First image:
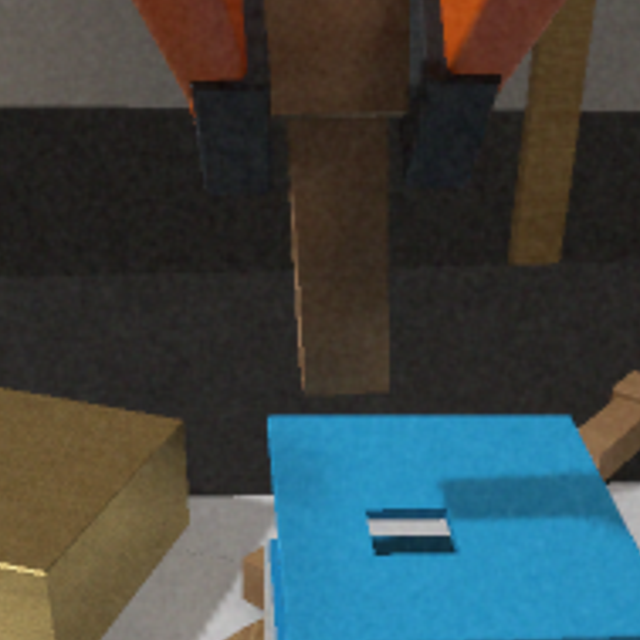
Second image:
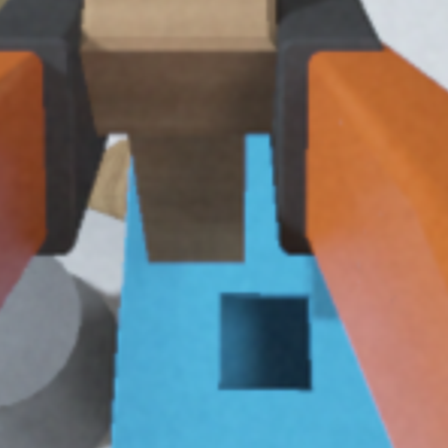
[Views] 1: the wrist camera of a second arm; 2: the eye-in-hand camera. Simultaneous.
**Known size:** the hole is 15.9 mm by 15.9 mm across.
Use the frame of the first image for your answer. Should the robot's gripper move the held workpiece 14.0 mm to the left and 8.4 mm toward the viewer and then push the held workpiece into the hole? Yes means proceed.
No. That move goes the wrong way. Tilt the held workpiece's tail end 3.4° to the right, pivoting on its tip. Shift the held workpiece 14.0 mm to the right and 8.4 mm toward the viewer. Then guide it straight in.
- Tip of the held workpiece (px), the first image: (343, 376)
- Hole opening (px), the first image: (411, 531)
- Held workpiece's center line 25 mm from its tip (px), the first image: (338, 237)
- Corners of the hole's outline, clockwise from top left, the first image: (365, 509), (446, 508), (460, 553), (374, 555)
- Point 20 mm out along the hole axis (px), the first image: (418, 436)
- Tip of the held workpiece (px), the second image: (197, 216)
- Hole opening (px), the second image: (265, 340)
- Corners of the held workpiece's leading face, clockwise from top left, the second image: (152, 172), (244, 172), (244, 263), (147, 263)
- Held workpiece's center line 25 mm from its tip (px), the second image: (192, 142)
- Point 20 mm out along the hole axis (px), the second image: (275, 299)
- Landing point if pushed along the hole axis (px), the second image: (192, 278)
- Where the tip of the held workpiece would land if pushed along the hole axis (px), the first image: (339, 503)

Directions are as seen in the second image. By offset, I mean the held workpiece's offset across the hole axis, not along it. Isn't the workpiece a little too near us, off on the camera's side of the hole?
No

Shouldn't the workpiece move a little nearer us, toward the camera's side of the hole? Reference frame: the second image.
Yes
